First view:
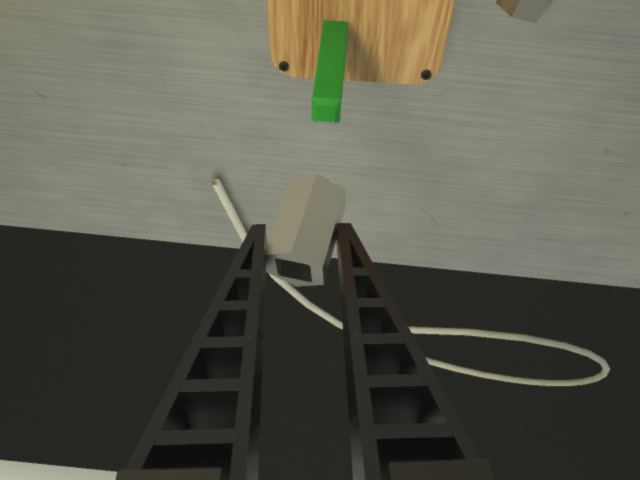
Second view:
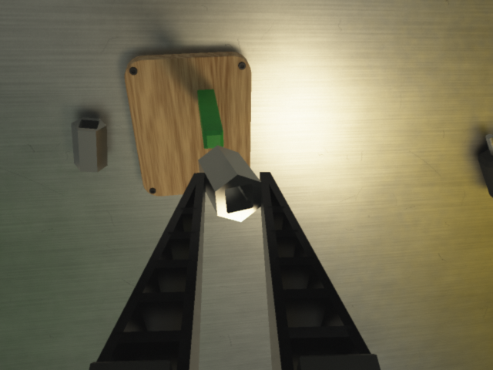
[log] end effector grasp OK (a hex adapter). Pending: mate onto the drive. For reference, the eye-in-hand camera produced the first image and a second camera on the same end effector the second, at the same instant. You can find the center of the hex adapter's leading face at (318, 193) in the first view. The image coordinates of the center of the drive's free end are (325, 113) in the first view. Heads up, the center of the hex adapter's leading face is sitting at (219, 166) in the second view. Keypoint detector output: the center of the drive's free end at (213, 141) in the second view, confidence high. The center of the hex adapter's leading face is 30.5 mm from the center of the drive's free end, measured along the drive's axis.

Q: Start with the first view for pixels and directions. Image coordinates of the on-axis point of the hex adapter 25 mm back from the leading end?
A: (295, 264)

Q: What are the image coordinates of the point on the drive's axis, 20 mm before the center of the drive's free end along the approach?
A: (320, 155)

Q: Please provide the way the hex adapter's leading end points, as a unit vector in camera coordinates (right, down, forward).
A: [0.25, -0.82, 0.51]

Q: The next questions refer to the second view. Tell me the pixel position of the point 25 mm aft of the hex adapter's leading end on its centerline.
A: (237, 196)

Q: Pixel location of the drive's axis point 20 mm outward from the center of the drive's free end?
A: (217, 164)

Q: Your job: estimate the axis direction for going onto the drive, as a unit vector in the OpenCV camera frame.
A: [-0.15, -0.58, 0.80]

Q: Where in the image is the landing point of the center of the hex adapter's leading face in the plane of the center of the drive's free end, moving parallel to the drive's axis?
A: (212, 130)

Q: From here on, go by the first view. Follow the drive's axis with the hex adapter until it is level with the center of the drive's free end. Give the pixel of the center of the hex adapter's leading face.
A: (326, 127)

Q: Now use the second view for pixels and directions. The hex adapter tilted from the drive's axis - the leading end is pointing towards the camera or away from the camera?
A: Away

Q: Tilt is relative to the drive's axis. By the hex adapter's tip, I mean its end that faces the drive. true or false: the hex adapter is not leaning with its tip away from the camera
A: false

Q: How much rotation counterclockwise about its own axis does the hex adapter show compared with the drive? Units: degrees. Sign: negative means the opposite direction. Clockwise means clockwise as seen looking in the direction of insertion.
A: 2

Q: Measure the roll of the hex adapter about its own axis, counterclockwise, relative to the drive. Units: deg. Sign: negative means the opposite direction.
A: 2

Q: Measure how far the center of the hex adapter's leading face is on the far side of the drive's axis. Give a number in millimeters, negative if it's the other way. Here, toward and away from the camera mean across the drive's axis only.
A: -6

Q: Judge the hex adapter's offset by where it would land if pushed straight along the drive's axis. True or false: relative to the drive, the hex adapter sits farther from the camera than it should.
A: False

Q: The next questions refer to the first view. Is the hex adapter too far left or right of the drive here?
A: right

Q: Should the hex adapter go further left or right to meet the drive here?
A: left
